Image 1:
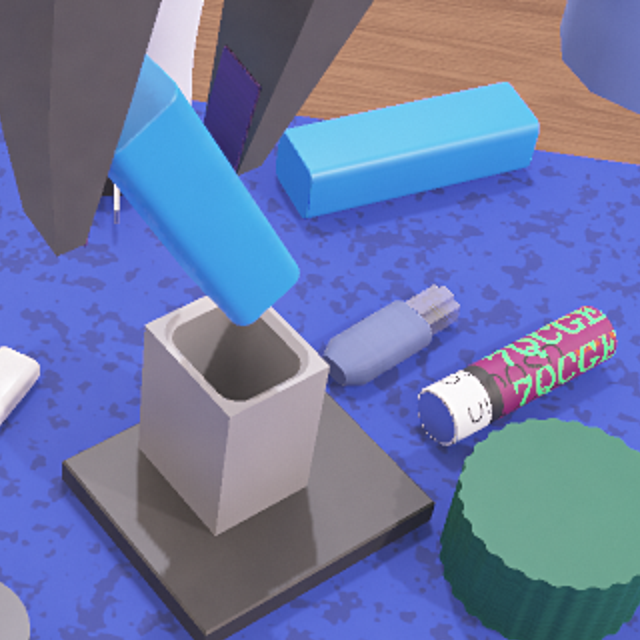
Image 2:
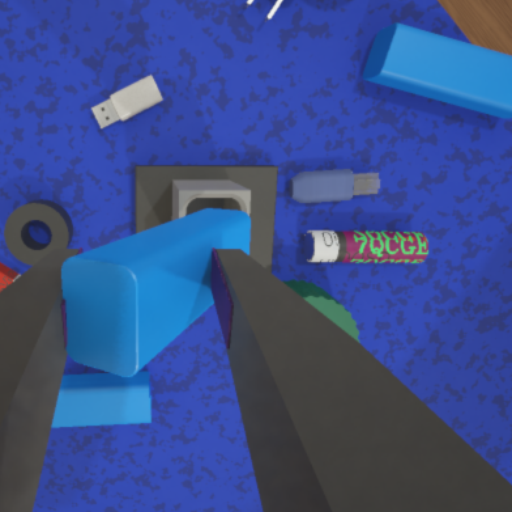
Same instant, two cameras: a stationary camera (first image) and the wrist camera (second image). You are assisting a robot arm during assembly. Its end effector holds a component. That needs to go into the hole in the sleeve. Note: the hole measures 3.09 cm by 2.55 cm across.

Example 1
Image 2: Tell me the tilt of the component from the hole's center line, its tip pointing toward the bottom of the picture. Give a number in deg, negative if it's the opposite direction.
0
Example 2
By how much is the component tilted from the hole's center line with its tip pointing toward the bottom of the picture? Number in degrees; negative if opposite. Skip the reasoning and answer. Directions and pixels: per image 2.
0
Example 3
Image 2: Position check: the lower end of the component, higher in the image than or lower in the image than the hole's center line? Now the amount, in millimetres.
1.2 mm higher
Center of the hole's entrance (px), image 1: [236, 345]
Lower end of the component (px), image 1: [242, 271]
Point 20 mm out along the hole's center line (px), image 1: [243, 291]
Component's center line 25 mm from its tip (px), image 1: [208, 225]
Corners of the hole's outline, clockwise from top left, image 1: [162, 327], [240, 290], [311, 362], [232, 403]
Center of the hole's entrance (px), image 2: [213, 231]
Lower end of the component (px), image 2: [223, 242]
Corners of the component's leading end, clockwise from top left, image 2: [200, 207], [251, 211], [248, 278], [198, 270]
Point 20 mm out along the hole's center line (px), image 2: [221, 241]
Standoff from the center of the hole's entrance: 26.1 mm
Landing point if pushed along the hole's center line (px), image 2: [213, 229]
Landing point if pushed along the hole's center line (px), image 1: [234, 342]
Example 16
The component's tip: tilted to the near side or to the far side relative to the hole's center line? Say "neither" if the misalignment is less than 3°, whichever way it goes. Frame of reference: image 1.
Far side
